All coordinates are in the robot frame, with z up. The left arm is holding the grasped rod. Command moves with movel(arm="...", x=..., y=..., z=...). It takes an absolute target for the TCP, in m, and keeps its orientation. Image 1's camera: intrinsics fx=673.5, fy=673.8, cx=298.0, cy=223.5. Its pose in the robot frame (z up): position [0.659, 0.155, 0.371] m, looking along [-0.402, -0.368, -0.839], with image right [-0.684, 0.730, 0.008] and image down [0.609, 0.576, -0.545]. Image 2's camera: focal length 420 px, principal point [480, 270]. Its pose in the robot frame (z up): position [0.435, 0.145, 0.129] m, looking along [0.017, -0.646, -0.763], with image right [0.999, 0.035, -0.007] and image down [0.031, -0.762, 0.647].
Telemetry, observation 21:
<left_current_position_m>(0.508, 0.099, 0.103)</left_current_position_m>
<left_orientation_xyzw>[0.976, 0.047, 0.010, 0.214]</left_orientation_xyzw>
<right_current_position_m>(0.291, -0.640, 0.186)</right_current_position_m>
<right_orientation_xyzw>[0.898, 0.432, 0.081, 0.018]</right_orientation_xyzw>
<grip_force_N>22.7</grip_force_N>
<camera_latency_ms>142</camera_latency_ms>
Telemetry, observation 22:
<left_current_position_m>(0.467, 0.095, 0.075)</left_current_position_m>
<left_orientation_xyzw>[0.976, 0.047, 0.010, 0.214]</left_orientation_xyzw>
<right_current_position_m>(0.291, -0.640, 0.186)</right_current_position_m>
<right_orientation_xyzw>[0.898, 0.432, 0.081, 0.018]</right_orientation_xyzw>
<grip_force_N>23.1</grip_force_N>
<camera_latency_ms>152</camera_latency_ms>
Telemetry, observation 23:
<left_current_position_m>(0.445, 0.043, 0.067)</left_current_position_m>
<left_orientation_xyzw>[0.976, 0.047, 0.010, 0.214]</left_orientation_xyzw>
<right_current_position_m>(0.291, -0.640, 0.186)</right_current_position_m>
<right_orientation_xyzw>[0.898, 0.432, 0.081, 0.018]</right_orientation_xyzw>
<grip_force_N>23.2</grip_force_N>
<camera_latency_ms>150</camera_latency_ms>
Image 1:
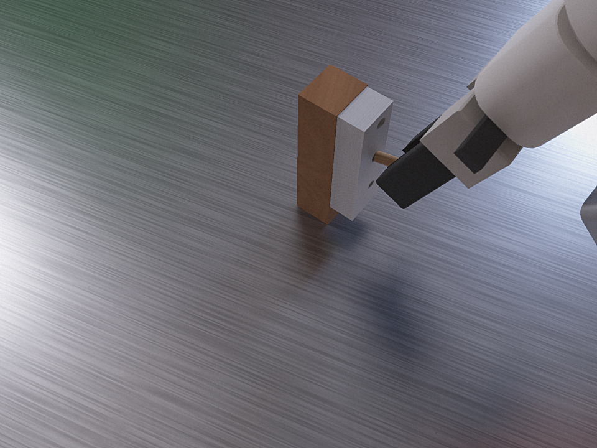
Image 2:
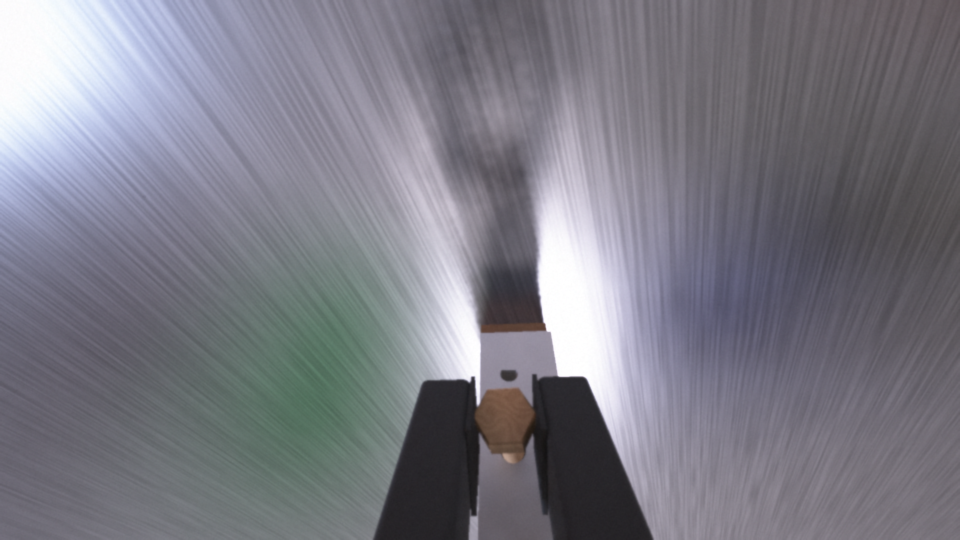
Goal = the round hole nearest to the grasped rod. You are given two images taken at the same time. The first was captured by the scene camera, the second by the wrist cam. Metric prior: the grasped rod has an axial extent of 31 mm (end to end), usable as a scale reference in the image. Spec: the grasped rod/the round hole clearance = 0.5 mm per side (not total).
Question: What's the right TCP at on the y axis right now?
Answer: -0.640
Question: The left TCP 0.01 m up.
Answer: movel(arm="left", x=0.445, y=0.043, z=0.077)
